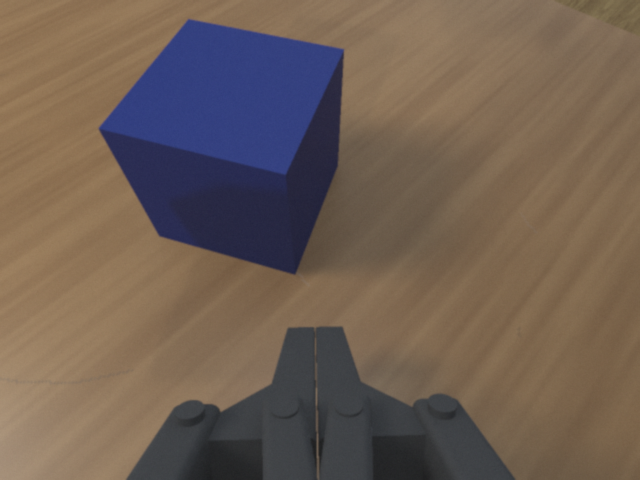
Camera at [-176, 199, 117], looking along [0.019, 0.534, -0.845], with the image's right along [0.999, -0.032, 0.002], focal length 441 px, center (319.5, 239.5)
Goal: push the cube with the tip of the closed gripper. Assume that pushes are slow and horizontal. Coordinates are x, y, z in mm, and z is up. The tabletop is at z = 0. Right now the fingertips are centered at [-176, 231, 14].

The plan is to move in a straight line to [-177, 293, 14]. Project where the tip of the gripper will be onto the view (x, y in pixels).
[306, 159]

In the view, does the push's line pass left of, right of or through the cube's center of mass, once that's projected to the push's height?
Right of it

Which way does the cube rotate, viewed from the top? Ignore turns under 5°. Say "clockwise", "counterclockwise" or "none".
counterclockwise

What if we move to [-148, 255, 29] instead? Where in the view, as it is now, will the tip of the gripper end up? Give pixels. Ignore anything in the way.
[428, 235]

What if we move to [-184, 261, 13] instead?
[283, 253]
